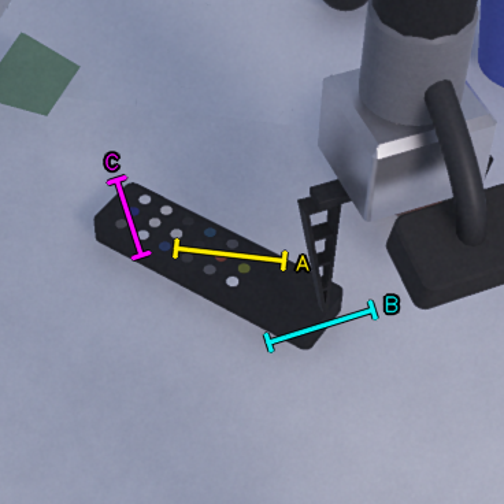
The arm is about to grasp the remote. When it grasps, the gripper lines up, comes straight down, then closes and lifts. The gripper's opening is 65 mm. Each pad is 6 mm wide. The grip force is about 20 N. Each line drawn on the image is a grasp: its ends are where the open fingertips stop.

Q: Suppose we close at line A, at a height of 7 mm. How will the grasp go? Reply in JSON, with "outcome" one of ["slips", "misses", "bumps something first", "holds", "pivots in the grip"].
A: {"outcome": "bumps something first"}
